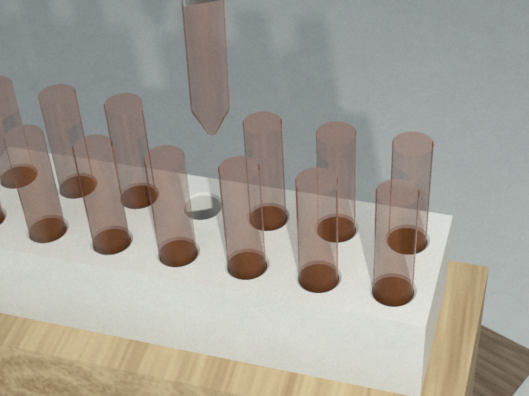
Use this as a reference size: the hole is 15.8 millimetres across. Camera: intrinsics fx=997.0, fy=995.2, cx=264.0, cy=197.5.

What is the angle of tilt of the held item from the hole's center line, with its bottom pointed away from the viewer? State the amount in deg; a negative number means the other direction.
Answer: 9
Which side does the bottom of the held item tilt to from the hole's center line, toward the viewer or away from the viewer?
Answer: Away
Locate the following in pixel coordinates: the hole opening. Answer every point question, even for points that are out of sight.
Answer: (202, 205)
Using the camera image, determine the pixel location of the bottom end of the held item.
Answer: (211, 132)
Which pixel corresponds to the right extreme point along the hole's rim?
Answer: (221, 203)
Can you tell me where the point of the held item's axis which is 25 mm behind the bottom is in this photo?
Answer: (208, 85)
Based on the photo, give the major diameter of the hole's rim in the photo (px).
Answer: 38
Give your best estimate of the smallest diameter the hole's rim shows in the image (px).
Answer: 24
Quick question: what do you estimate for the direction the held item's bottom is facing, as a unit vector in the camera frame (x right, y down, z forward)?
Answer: [0.01, 0.66, 0.75]
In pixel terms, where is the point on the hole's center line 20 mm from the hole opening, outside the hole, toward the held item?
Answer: (197, 168)
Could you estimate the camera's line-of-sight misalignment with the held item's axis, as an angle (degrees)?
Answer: 45
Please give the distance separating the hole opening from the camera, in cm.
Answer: 41.6 cm
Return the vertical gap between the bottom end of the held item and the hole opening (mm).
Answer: 35.9
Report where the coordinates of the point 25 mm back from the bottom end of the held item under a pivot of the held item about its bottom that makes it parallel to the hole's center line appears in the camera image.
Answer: (206, 79)
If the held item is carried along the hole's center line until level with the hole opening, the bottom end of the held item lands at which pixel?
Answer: (219, 201)
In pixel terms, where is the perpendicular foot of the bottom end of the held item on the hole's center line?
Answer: (194, 136)
